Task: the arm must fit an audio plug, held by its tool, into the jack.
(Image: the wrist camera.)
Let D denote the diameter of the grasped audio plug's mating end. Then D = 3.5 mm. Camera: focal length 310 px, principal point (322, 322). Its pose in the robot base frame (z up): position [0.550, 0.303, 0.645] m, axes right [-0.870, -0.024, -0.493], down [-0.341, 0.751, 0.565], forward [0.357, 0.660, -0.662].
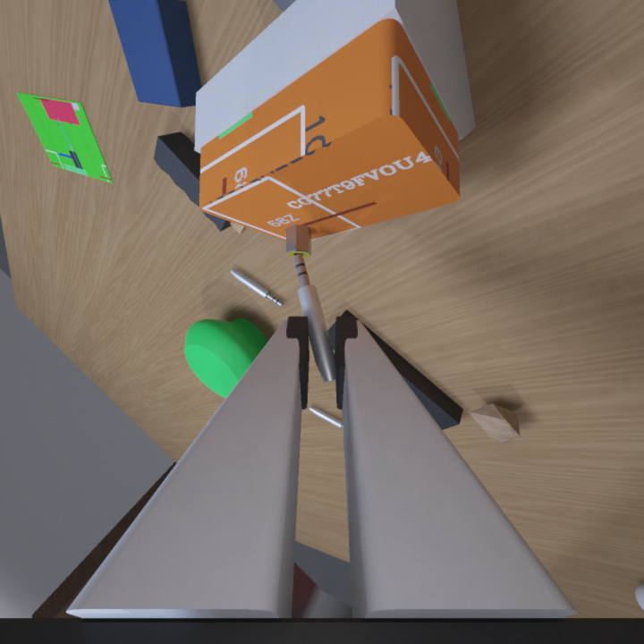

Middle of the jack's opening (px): (298, 254)
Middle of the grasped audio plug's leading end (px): (297, 255)
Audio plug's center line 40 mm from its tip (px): (325, 358)
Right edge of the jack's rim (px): (304, 254)
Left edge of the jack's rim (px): (293, 254)
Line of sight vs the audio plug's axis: 61°
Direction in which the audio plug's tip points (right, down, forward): [-0.25, -0.93, 0.28]
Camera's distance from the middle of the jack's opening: 12.8 cm
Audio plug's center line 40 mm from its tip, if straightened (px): (297, 363)
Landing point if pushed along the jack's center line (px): (297, 247)

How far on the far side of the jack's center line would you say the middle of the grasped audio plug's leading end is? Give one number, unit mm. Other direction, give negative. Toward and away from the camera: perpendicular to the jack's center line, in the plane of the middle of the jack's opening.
-8.7

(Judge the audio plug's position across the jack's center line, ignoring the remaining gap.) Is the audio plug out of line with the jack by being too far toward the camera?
Yes

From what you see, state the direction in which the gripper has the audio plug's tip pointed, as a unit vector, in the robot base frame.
[0.63, -0.50, -0.59]

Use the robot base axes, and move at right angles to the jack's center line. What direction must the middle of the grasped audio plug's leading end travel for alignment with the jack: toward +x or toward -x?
+x

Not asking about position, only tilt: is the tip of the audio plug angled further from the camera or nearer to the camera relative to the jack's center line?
Further

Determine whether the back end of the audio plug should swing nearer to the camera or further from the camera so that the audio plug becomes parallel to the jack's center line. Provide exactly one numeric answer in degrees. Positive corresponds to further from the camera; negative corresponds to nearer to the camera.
14

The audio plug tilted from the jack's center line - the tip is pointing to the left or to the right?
Left

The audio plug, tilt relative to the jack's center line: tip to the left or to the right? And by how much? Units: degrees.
Left, 13°
